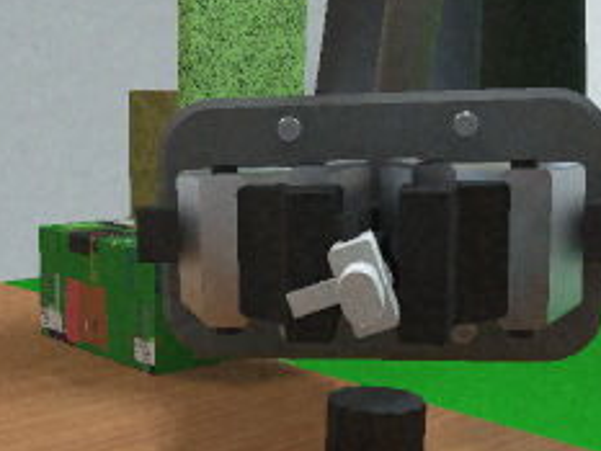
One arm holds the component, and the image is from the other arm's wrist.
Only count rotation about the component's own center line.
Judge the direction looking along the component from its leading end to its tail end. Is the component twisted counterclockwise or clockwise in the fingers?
Counterclockwise
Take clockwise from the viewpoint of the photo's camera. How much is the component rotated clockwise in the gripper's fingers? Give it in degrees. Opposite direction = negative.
-19
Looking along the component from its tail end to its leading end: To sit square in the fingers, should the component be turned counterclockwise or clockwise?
Counterclockwise
